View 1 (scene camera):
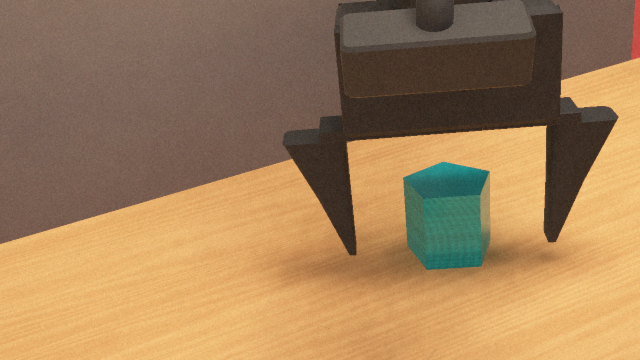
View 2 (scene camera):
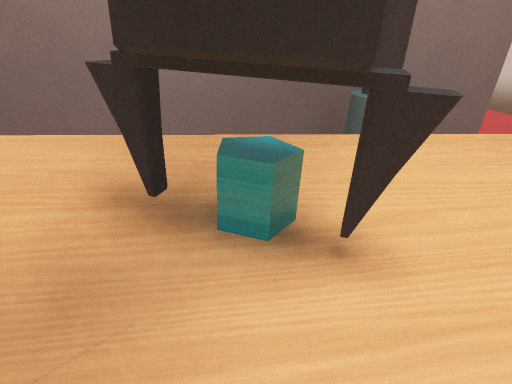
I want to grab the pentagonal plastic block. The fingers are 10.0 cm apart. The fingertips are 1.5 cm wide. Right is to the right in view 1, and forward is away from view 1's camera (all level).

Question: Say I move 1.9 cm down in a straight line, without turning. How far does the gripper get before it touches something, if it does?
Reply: About 1.3 cm
